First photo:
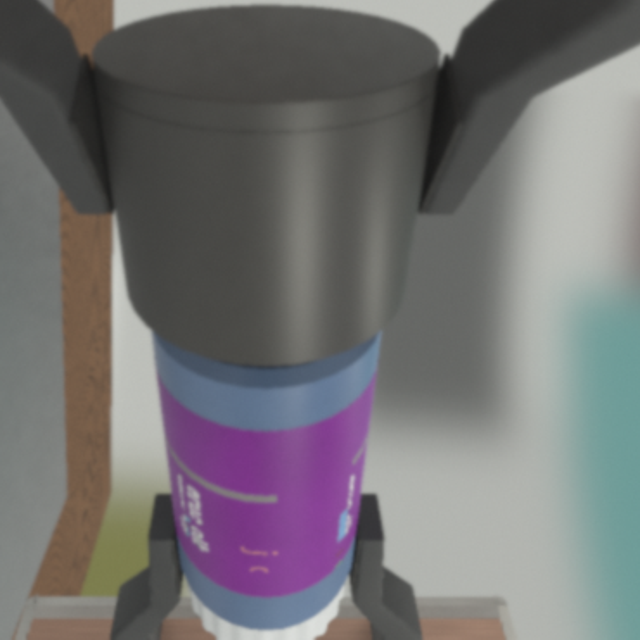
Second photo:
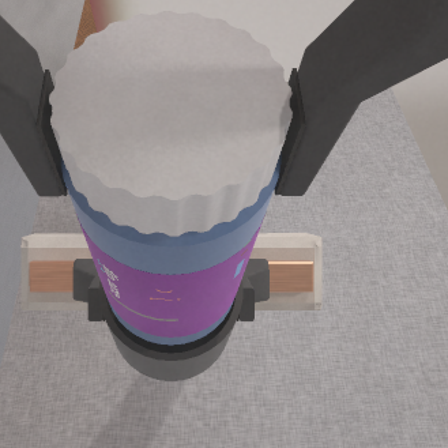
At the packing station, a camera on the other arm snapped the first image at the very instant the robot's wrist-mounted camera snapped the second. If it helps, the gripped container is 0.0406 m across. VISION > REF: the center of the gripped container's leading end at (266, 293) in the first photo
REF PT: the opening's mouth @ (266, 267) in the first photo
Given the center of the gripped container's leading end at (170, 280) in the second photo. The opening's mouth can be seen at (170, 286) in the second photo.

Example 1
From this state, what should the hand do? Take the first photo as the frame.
It's lined up and straight, so slide it straight in.
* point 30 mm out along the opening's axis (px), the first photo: (266, 392)
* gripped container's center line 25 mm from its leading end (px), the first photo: (266, 395)
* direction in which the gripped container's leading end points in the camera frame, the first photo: [0.00, -0.85, -0.52]
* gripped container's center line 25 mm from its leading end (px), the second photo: (170, 249)
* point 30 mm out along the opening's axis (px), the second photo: (170, 249)
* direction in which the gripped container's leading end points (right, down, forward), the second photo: [0.01, 0.48, 0.88]
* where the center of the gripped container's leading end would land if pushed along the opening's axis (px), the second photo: (170, 286)
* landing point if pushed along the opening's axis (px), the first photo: (266, 267)
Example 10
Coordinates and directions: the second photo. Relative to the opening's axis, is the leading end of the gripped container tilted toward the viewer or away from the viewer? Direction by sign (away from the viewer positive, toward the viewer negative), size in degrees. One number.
0
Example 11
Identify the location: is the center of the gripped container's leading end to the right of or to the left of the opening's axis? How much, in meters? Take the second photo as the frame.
0.0000 m
